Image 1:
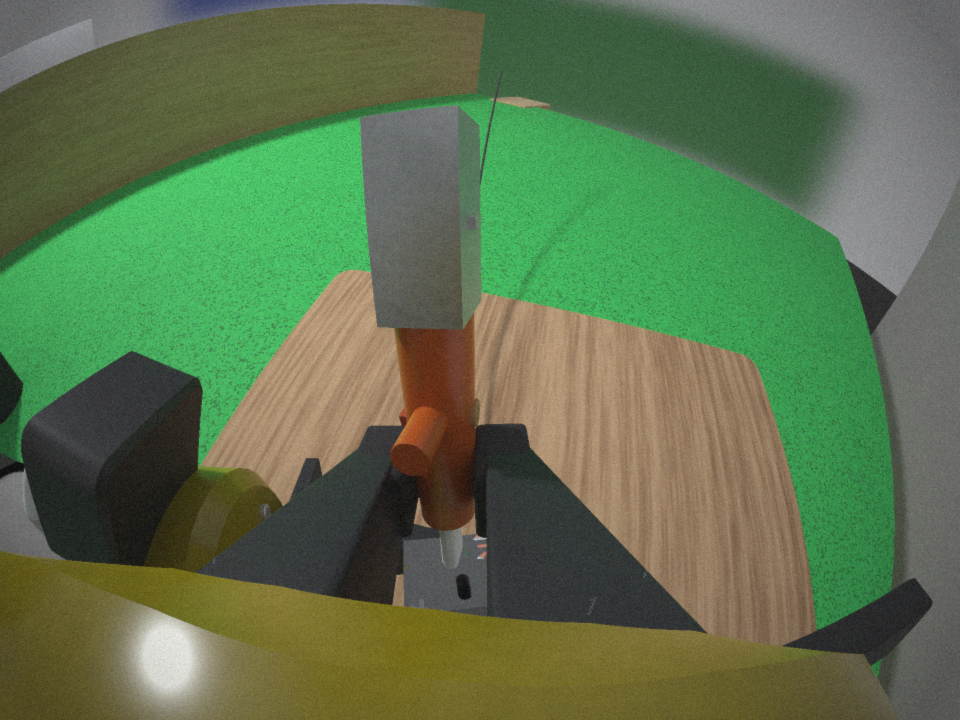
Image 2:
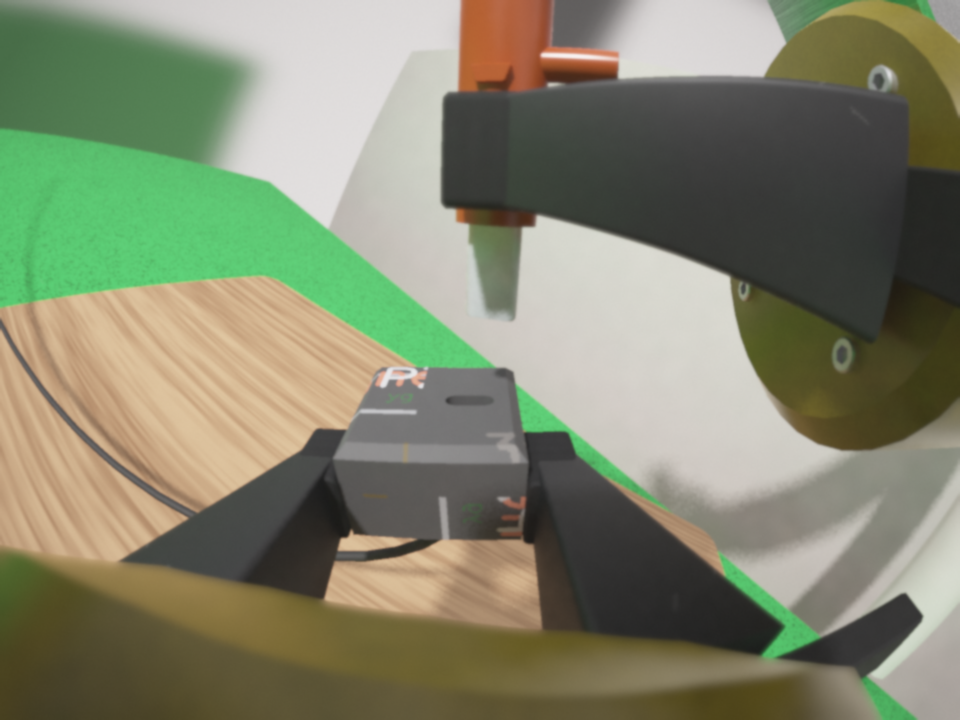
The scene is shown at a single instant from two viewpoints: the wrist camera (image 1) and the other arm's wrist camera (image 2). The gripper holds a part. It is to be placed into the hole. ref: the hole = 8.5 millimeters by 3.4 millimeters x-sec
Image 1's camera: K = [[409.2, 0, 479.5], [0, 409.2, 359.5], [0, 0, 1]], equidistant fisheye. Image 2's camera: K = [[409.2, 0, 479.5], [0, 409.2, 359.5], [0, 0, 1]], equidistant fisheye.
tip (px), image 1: (453, 555)
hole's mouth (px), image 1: (463, 586)
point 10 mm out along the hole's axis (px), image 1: (461, 561)
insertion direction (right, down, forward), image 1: [0.03, 0.94, 0.35]
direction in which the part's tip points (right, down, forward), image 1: [0.02, 0.92, 0.39]
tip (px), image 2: (490, 316)
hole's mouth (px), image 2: (469, 400)
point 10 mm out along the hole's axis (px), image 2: (469, 347)
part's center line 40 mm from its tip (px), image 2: (504, 55)
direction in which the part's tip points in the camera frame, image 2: [-0.05, 0.91, 0.41]
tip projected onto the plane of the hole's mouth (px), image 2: (489, 405)
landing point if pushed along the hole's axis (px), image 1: (458, 598)

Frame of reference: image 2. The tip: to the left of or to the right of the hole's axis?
right

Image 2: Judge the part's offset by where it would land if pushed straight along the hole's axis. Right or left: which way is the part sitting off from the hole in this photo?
right

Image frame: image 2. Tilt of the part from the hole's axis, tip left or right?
left

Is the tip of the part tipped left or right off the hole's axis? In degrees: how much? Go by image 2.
left, 3°

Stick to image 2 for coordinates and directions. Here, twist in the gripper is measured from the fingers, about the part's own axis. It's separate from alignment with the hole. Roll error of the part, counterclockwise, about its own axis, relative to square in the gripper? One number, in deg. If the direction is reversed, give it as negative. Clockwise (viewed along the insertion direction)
-9

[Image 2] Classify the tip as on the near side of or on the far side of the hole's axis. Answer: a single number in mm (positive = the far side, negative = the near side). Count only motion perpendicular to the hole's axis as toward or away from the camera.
-2

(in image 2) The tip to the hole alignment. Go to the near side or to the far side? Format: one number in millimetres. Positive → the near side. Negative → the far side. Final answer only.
-2

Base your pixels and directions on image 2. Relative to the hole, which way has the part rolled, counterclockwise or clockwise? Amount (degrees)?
clockwise, 18°

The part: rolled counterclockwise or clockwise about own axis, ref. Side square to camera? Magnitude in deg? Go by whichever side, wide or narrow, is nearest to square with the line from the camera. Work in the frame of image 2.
clockwise, 15°

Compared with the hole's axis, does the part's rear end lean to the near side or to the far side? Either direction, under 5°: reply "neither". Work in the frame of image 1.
neither

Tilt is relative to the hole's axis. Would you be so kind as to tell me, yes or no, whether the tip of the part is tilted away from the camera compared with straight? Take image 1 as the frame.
Yes

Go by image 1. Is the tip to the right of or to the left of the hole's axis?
left

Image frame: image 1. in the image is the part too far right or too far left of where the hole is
too far left
